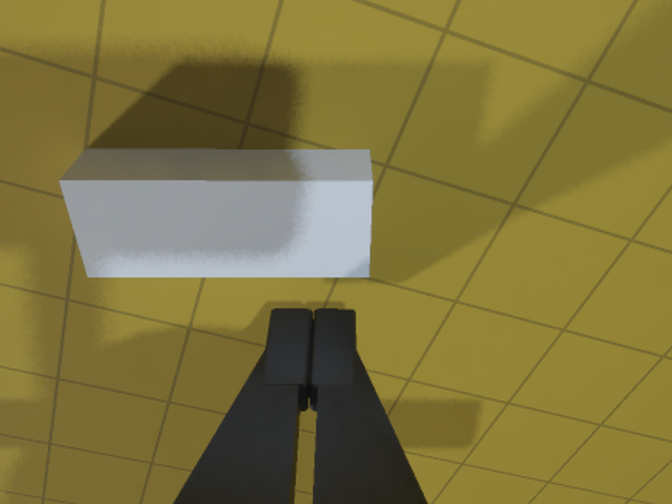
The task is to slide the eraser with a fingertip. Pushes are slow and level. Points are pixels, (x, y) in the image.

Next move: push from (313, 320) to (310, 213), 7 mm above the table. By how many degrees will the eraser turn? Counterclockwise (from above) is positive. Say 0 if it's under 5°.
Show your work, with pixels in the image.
In the image, it goes mostly up.
The center of mass is at (228, 213).
The push's line passes right of the center of mass.
Pushing up, right of the center of mass, turns it counterclockwise.
Answer: 24
